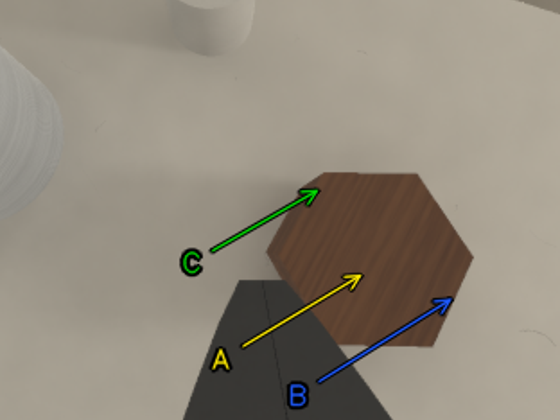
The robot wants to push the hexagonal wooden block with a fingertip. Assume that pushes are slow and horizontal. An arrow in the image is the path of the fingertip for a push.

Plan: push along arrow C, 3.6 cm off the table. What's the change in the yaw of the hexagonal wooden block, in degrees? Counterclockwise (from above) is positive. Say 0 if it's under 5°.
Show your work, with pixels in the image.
The push goes from [212, 250] to [316, 190].
In the image, it goes mostly right.
The center of mass is at [356, 254]. Projected to the push's height, it's at [367, 255].
The push's line passes above the center of mass.
Pushing right, above the center of mass, turns it clockwise.
Answer: -25
